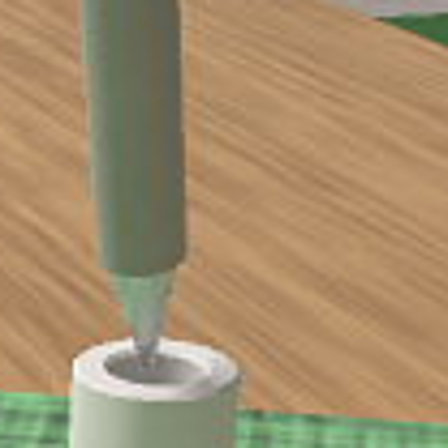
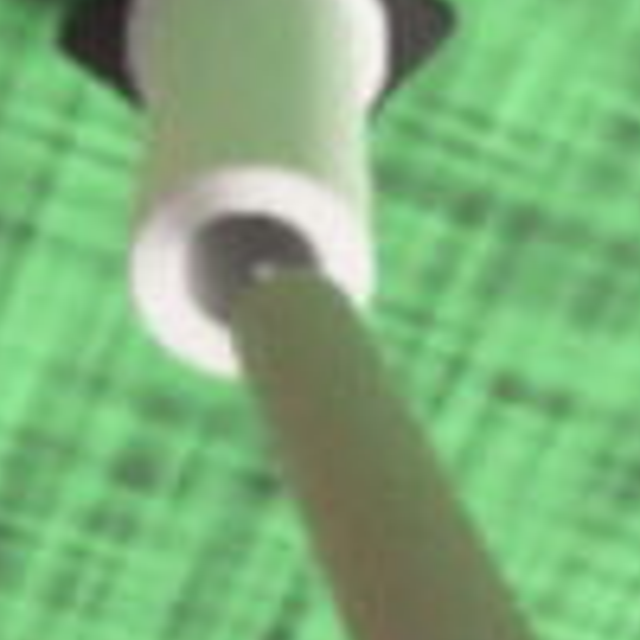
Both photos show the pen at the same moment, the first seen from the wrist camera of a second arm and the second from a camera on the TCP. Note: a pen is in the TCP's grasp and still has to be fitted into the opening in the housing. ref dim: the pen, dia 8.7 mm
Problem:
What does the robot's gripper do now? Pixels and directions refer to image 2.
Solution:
Tilt the pen's back end 9° left and 11° to the far side, pivoting on its leading end. Shift the pen 1.1 mm left and 0.7 mm to the far side. Then slide it straight in.

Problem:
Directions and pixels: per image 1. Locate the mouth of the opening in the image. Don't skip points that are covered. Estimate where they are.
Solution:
(156, 366)

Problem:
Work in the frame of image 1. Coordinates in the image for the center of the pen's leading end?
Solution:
(148, 367)

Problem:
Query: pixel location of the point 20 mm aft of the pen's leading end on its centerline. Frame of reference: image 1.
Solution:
(138, 184)

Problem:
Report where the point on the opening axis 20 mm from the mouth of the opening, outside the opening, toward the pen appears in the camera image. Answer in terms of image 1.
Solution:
(170, 167)

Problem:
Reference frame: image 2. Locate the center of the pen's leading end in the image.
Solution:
(266, 269)

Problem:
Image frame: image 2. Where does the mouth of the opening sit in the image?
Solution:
(249, 276)

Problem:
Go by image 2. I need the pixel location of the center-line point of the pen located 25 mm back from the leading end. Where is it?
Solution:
(327, 400)

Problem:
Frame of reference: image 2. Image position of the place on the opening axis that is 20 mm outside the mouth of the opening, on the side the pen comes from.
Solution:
(245, 432)

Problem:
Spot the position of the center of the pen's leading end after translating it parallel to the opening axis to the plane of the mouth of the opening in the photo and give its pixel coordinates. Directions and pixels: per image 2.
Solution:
(266, 267)

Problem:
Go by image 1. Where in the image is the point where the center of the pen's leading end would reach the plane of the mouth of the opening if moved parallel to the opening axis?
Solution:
(148, 369)

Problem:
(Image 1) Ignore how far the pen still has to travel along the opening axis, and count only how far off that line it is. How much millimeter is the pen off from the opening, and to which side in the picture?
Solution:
0.8 mm to the left
